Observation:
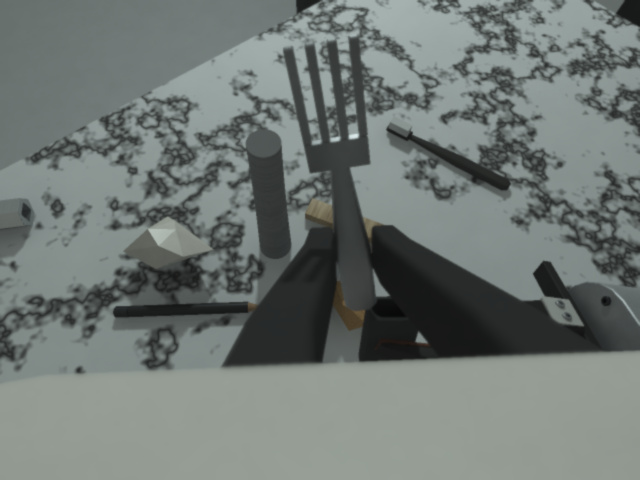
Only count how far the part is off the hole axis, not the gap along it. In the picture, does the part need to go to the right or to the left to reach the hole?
It needs to go to the right.
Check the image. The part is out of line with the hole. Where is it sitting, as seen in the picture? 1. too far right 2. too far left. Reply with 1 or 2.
2
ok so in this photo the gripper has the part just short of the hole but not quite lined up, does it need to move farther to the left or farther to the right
farther to the right
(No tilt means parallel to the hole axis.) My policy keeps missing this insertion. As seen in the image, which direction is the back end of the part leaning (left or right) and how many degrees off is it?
Left, 9 degrees
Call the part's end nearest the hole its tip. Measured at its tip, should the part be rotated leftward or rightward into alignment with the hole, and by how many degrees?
Leftward, 9°
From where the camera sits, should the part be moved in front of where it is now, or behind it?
behind
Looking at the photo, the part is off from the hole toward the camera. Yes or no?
Yes
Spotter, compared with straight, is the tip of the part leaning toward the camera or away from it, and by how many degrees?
Away from the camera, 6°
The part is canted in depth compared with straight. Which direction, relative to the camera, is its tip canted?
Away from the camera
